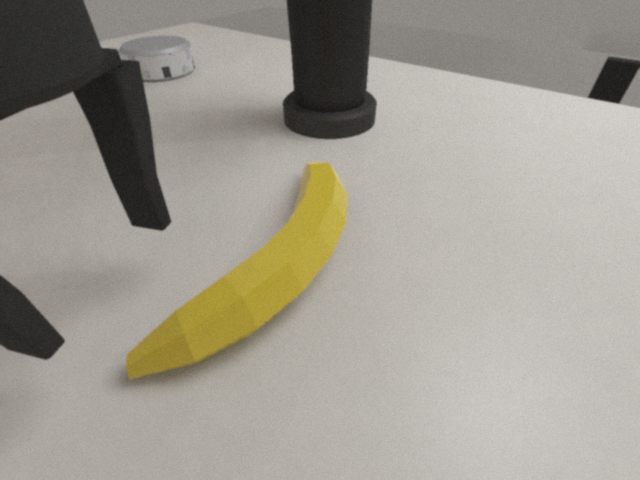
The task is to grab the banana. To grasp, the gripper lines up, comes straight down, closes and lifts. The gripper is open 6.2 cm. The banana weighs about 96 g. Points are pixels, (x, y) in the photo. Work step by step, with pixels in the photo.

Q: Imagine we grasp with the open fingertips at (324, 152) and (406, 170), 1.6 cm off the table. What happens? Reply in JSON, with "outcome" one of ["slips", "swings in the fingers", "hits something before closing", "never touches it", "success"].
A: Way in: clear.
Between the pads: nothing. They close 0.6 cm to the side of it.
Answer: {"outcome": "never touches it"}
